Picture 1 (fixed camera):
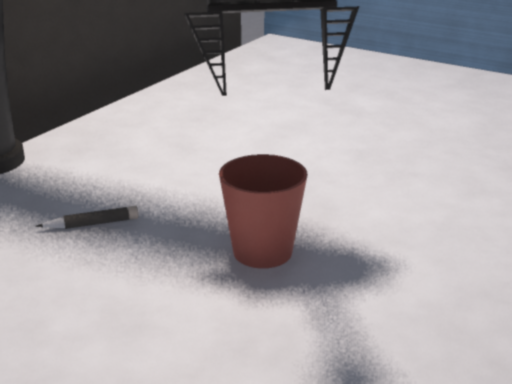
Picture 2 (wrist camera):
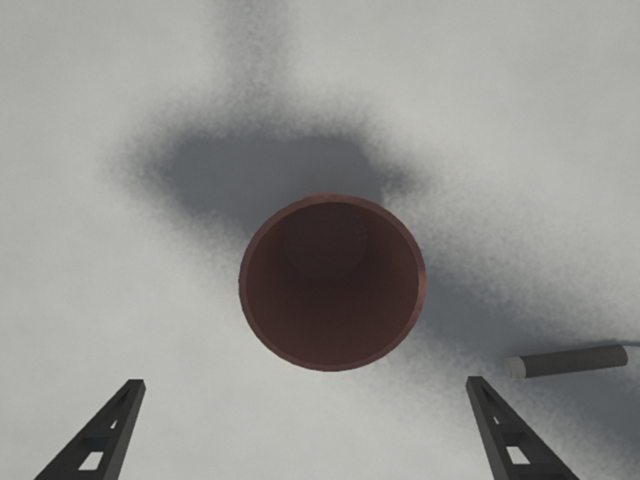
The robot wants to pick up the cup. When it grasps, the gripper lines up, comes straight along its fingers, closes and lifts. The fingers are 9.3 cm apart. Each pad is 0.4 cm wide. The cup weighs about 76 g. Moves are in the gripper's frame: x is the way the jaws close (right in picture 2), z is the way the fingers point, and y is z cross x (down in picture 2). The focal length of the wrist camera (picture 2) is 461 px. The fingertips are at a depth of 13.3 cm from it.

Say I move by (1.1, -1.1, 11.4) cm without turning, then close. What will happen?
A finger catches its edge, and pushes it aside.

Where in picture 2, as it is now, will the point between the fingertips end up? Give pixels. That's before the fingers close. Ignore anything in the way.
(330, 173)

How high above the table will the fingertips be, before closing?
7.1 cm

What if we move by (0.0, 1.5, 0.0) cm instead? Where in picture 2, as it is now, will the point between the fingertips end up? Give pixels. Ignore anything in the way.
(307, 414)

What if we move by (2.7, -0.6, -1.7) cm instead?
(415, 422)
